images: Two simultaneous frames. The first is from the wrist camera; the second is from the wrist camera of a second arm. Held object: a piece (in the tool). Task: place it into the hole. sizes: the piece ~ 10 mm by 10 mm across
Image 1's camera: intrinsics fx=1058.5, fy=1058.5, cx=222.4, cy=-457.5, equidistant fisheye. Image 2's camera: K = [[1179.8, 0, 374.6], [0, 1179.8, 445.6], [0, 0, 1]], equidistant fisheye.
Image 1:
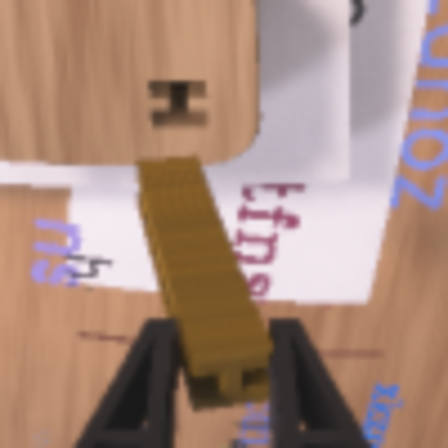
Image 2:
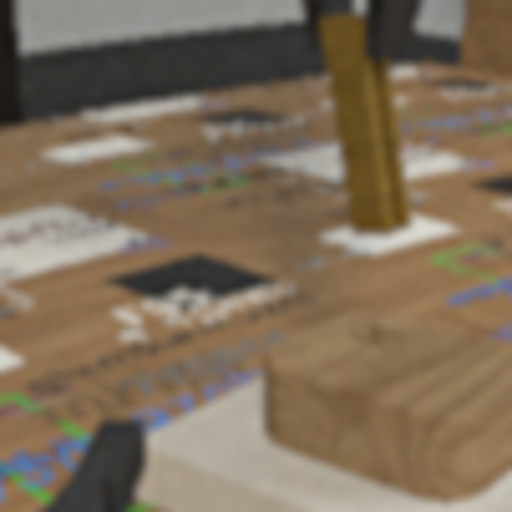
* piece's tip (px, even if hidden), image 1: (166, 180)
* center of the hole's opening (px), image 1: (178, 104)
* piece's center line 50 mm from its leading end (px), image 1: (233, 383)
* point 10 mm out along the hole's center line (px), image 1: (176, 132)
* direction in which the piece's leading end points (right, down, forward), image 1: [-0.20, 0.03, 0.98]
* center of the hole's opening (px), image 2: (375, 334)
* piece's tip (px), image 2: (382, 231)
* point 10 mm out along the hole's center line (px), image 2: (376, 295)
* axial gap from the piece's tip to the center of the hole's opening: 25.6 mm
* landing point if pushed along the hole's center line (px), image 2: (378, 336)
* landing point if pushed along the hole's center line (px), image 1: (173, 104)
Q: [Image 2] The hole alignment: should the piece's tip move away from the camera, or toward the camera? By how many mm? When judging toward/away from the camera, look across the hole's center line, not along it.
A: away, 0.6 mm
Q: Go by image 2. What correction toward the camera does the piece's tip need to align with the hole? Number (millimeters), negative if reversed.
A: -0.6
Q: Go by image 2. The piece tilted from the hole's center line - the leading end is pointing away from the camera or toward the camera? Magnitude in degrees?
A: toward, 5.8°
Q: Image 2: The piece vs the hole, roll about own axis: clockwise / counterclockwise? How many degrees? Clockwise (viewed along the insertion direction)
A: clockwise, 2.0°
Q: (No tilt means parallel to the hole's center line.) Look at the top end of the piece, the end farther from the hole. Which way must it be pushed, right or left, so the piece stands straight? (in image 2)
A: Right
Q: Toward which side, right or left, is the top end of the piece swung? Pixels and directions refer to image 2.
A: left
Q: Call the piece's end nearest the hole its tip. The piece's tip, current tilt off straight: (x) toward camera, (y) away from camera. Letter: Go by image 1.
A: y
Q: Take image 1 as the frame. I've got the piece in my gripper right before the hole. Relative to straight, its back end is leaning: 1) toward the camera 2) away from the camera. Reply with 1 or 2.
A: 1
